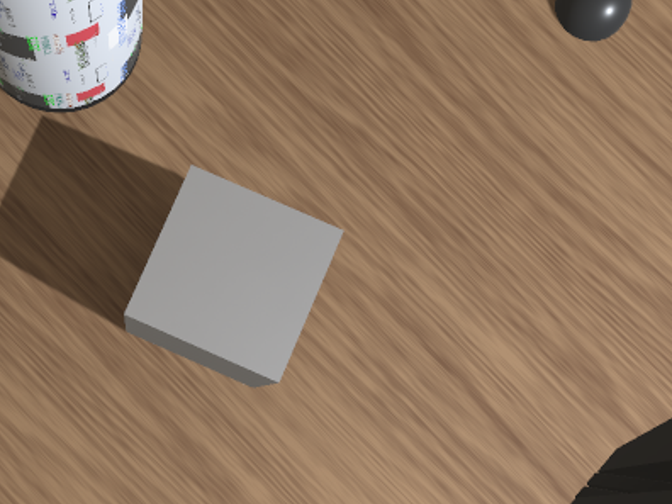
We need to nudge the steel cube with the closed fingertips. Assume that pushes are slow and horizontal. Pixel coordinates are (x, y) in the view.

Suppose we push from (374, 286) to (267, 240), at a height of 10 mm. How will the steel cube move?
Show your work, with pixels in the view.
In the view, it goes mostly left.
The center of mass is at (224, 285). Projected to the push's height, it's at (219, 293).
The push's line passes above the center of mass.
Pushing left, above the center of mass, turns it counterclockwise.
Answer: It slides, and turns counterclockwise by about 30° (seen from above).
